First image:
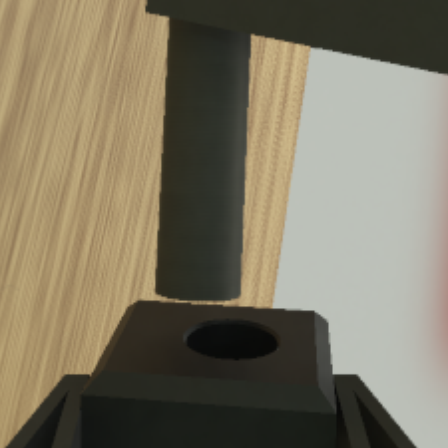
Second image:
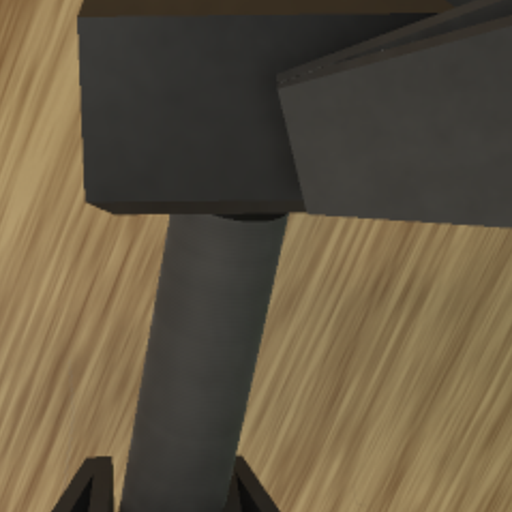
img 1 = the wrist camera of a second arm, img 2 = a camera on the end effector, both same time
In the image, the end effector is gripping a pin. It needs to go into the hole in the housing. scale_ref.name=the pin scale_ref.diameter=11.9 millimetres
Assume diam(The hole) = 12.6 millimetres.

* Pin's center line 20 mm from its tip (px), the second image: [199, 362]
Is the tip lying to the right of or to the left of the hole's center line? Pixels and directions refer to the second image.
Left
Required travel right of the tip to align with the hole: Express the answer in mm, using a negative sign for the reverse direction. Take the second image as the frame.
+1.2
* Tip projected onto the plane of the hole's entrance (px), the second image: [233, 142]
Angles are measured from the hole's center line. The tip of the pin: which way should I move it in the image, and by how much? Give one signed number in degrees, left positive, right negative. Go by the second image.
9°
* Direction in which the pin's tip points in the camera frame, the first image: [-0.05, 0.99, -0.11]
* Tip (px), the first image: [197, 292]
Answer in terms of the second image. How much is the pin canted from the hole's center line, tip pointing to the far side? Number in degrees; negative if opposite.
+1
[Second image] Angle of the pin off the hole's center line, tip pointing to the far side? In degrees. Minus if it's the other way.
+1
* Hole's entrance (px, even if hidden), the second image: [245, 161]
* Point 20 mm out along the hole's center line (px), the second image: [241, 343]
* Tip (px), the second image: [232, 195]
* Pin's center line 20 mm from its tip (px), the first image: [204, 147]
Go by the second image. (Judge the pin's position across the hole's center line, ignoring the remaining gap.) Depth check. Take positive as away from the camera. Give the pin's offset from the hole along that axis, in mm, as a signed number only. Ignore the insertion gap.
+4.9
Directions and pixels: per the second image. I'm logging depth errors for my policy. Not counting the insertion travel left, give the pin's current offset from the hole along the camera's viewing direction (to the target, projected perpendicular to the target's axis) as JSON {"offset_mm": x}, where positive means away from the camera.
{"offset_mm": 4.9}
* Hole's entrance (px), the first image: [232, 338]
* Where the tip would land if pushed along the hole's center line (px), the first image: [196, 333]
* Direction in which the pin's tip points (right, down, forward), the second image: [0.15, -0.94, -0.32]
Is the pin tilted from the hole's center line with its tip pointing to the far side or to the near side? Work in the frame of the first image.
Near side
